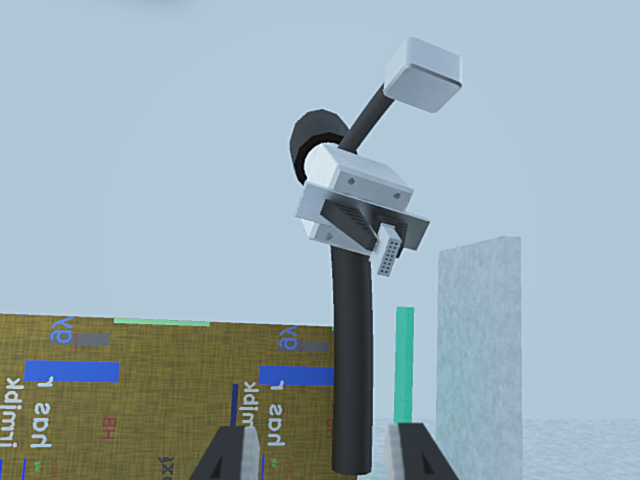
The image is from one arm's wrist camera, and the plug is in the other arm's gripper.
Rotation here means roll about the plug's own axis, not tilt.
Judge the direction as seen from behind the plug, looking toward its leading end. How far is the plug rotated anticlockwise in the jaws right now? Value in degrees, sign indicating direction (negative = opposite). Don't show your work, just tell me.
-4

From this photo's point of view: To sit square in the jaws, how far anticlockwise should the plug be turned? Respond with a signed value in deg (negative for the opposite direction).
-4
